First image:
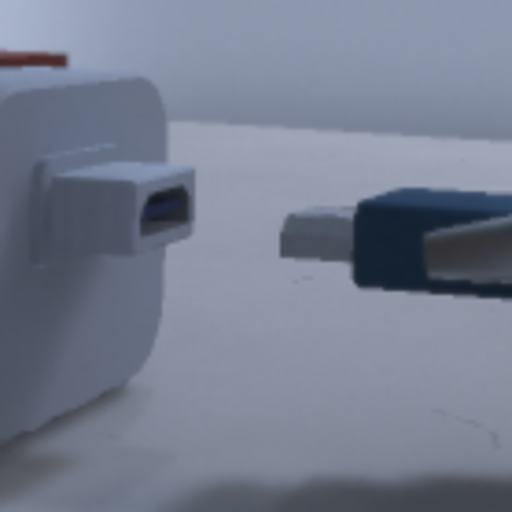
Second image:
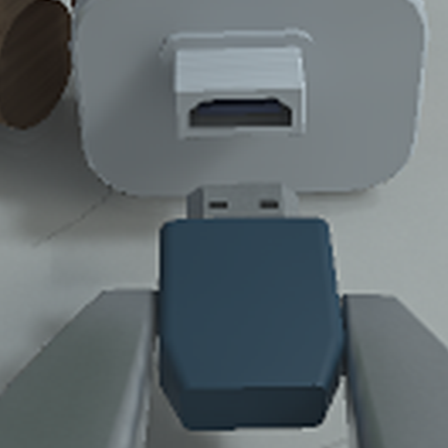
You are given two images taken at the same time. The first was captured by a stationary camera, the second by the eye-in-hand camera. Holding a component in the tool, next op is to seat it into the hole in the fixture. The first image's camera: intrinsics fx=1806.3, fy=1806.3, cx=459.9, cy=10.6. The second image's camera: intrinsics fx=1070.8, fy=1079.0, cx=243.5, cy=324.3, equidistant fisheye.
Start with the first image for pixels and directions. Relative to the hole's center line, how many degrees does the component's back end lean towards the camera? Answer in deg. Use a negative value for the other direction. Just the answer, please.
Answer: 0
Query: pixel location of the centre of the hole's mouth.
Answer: (166, 209)
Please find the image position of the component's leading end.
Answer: (300, 229)
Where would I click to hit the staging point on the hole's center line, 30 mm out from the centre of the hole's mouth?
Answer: (420, 226)
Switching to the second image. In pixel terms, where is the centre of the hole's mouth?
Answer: (239, 113)
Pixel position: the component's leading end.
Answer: (241, 196)
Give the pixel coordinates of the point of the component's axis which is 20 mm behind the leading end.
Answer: (248, 311)
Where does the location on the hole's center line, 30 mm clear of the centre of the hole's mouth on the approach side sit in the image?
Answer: (248, 264)
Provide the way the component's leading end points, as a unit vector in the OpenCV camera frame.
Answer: [-0.04, -0.73, 0.68]
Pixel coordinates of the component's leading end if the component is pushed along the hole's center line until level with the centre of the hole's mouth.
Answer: (237, 120)
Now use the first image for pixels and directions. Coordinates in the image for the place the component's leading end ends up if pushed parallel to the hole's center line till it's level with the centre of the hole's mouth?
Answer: (164, 220)
